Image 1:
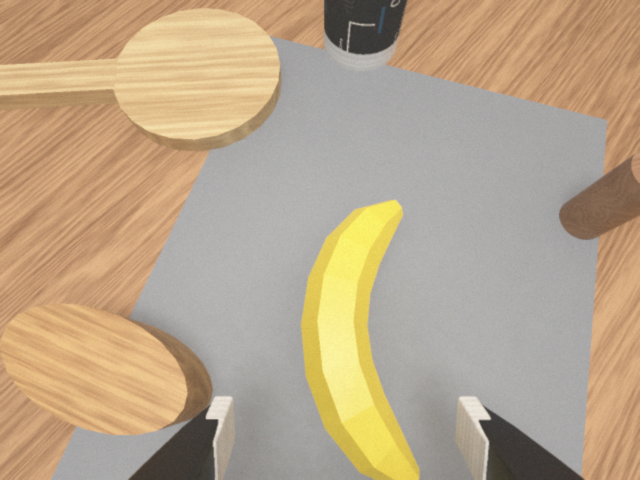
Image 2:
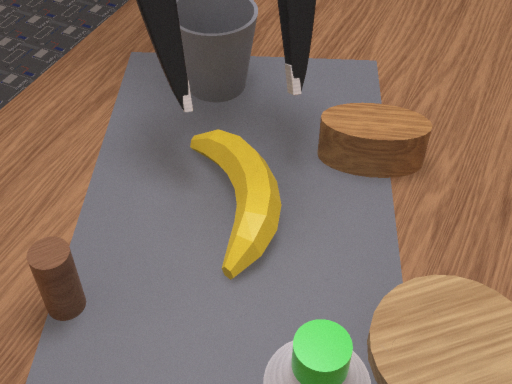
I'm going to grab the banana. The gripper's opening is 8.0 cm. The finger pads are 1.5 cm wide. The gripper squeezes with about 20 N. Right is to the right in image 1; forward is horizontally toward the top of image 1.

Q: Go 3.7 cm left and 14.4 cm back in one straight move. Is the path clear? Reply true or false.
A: false
